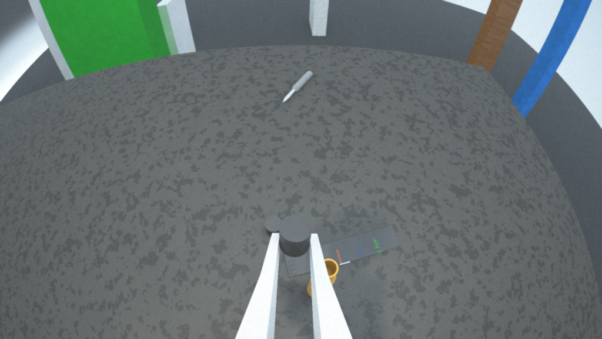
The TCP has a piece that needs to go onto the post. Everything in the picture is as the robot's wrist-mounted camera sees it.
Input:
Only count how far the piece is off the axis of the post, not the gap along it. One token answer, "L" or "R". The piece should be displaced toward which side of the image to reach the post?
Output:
R
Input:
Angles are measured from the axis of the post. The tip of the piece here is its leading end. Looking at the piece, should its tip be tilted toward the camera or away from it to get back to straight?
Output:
away
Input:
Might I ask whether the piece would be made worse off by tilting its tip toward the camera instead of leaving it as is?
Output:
Yes
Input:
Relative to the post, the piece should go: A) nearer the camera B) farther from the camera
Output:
A
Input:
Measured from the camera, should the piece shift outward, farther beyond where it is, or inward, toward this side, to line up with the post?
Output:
Inward
